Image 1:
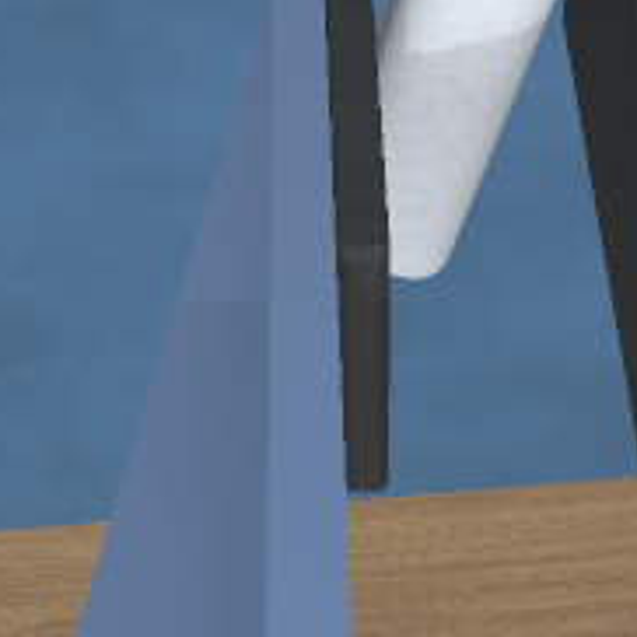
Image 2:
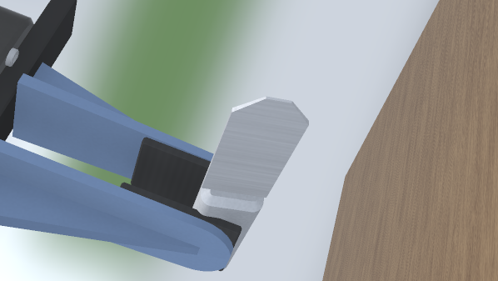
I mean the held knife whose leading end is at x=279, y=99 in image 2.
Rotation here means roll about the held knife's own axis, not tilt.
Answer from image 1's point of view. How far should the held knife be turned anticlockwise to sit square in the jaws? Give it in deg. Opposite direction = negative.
13.5
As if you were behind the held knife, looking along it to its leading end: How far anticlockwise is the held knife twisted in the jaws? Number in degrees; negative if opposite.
-13.5
